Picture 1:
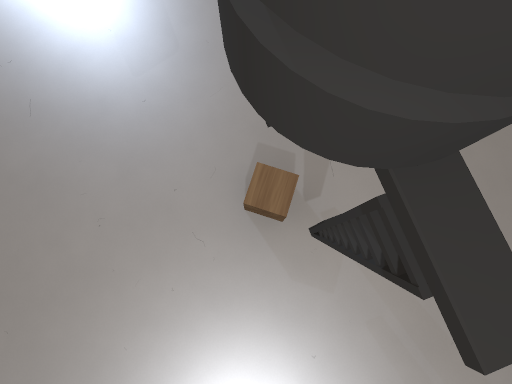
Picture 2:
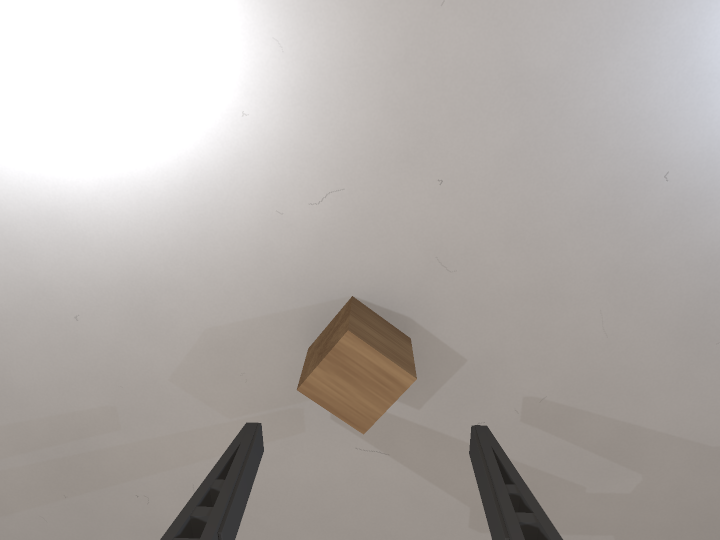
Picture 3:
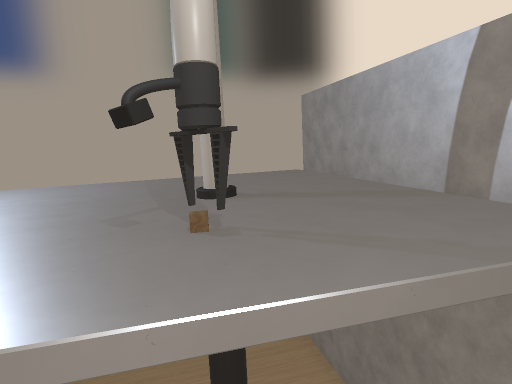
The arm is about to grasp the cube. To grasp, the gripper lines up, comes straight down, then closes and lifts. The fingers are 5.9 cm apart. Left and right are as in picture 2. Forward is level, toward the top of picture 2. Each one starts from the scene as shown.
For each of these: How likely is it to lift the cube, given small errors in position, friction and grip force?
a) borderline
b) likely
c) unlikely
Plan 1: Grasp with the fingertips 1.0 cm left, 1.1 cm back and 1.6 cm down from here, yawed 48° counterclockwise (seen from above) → c
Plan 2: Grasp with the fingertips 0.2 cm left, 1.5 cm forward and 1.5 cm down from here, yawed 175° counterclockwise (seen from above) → b
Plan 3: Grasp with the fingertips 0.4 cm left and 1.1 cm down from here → c
